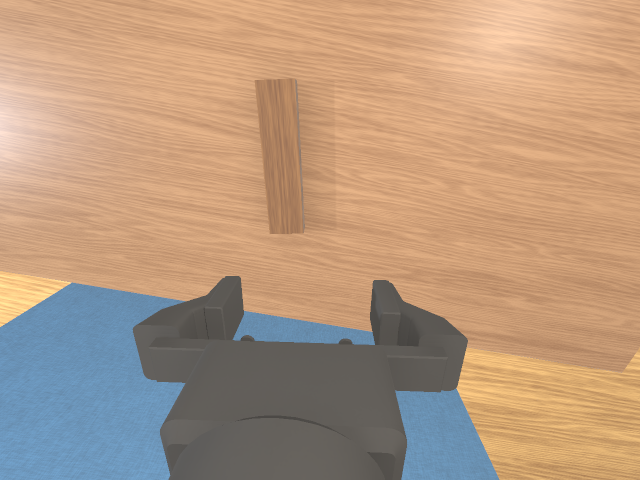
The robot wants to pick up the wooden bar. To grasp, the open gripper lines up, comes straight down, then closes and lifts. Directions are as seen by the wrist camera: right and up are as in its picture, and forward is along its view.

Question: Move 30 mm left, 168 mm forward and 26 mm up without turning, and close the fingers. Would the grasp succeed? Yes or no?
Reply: No

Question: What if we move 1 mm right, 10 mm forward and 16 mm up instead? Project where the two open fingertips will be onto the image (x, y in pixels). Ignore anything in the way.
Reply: [249, 262] and [369, 265]

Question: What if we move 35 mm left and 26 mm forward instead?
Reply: [195, 288] and [305, 291]

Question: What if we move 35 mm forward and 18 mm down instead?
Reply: [257, 314] and [361, 317]

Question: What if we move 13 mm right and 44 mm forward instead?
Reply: [280, 283] and [380, 286]

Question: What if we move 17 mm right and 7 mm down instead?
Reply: [276, 309] and [405, 313]

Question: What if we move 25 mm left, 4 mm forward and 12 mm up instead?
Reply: [196, 271] and [321, 275]

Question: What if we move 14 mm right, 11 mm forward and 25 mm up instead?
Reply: [273, 246] and [393, 249]

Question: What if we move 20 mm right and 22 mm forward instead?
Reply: [287, 289] and [400, 292]
